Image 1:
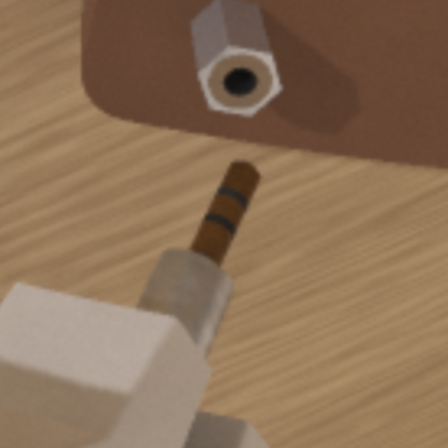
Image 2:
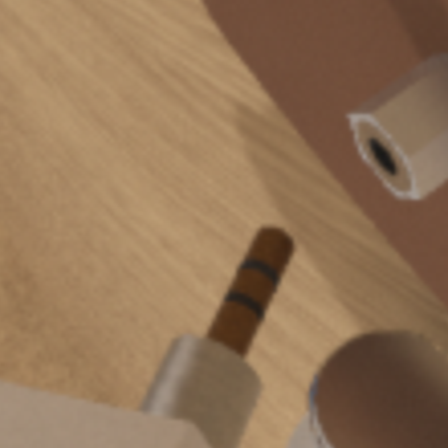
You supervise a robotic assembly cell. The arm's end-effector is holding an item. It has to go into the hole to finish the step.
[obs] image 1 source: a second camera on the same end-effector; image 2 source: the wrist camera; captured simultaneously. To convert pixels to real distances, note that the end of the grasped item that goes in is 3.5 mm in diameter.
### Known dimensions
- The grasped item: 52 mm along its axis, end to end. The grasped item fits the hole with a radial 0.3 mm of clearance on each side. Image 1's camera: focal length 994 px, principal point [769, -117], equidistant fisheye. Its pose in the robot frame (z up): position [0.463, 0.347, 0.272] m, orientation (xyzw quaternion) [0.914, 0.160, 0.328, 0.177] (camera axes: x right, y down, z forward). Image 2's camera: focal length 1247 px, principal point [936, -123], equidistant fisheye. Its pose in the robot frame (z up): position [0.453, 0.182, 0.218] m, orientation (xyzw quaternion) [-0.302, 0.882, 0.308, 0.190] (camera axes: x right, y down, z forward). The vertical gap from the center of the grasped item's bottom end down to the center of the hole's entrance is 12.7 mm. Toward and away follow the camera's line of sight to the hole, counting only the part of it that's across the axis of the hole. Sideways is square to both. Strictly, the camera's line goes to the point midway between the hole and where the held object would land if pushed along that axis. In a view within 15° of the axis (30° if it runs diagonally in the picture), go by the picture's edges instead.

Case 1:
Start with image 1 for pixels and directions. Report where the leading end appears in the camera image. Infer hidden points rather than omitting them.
[247, 169]

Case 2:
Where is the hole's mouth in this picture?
[240, 81]

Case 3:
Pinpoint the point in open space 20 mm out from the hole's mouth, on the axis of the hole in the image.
[270, 204]

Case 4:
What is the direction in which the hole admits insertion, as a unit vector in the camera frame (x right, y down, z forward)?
[-0.54, -0.43, 0.72]

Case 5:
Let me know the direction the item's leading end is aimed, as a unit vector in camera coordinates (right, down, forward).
[-0.01, -0.51, 0.86]

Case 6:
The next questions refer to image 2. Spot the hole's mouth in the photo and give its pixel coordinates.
[383, 156]

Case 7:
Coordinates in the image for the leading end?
[278, 236]

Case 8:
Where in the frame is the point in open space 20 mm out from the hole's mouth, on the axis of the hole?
[205, 287]

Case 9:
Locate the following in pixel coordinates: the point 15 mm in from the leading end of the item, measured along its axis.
[210, 379]

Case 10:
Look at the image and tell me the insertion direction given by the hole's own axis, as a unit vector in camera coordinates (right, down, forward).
[0.52, -0.43, 0.74]

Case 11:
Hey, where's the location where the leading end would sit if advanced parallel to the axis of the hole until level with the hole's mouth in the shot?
[390, 153]

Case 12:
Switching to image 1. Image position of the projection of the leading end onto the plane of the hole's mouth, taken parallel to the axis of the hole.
[230, 94]

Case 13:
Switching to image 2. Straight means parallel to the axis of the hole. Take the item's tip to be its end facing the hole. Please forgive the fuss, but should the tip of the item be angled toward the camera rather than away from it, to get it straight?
Yes

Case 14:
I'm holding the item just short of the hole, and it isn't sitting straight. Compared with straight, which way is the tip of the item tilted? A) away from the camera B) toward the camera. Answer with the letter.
A

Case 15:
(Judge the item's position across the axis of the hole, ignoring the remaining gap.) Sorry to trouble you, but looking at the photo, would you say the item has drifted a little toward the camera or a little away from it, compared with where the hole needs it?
toward

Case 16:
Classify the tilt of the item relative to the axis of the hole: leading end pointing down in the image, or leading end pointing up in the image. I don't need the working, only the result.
Up

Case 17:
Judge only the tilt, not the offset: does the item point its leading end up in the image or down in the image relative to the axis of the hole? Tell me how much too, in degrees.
Up, 21°
